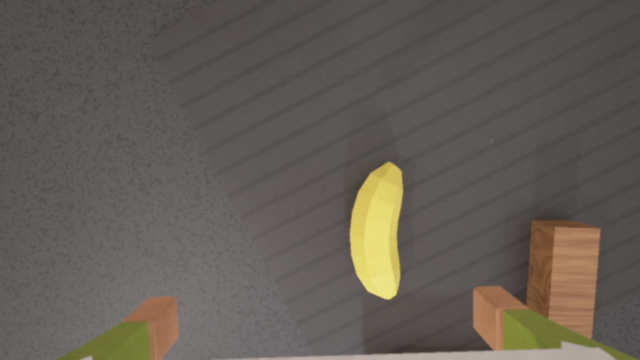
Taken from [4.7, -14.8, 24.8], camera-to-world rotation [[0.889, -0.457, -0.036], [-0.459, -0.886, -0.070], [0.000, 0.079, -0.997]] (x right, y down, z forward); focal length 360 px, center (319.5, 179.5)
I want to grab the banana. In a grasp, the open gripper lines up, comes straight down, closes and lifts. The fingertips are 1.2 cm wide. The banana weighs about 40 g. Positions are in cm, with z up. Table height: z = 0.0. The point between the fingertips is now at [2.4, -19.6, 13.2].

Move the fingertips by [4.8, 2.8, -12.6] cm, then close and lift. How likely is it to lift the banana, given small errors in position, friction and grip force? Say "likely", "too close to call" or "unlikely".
too close to call
